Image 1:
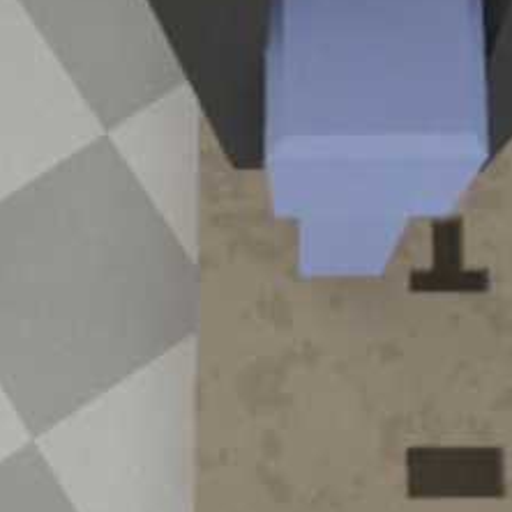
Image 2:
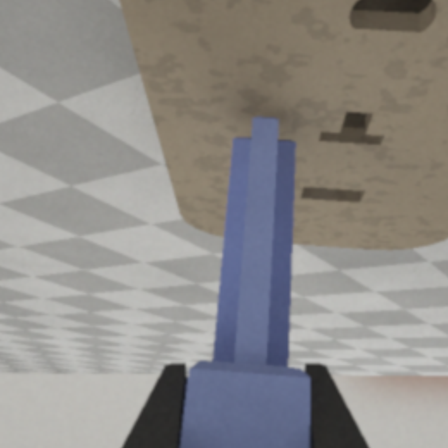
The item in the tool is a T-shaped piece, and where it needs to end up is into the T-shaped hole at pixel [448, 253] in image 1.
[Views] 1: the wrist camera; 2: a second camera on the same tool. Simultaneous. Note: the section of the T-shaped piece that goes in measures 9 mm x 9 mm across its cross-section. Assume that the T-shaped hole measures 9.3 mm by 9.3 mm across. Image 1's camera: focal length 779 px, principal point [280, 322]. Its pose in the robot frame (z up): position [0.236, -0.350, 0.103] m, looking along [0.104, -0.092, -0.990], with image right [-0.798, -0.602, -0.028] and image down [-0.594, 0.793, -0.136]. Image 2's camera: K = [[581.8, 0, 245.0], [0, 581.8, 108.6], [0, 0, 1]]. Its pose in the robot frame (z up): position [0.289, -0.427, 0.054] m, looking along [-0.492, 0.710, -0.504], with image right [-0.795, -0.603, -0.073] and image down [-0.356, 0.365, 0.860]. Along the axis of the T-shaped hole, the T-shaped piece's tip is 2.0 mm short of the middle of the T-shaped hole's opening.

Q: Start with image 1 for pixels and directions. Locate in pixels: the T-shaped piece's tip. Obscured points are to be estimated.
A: [338, 238]
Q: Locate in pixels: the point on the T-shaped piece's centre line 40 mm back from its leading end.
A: [368, 86]
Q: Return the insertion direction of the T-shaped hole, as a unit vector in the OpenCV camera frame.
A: [0.03, 0.14, 0.99]
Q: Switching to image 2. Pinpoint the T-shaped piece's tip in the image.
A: [265, 130]
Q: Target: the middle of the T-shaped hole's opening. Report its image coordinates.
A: [354, 128]
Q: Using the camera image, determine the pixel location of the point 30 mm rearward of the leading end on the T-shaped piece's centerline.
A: [250, 361]
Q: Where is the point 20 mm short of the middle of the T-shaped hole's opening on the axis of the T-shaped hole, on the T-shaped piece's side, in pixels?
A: [357, 267]
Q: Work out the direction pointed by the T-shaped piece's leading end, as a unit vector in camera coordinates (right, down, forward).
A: [0.07, -0.86, 0.50]
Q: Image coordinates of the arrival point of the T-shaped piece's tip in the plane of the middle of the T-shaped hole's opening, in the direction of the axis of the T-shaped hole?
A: [265, 117]
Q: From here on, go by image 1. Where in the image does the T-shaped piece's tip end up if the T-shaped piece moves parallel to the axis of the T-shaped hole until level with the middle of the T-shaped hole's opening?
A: [338, 242]
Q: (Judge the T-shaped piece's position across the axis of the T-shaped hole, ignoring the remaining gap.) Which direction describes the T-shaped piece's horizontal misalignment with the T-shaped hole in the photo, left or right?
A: Left
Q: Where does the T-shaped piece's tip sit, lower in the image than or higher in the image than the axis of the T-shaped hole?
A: higher
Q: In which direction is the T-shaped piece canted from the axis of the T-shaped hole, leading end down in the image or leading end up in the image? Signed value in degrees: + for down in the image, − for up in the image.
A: 0.0
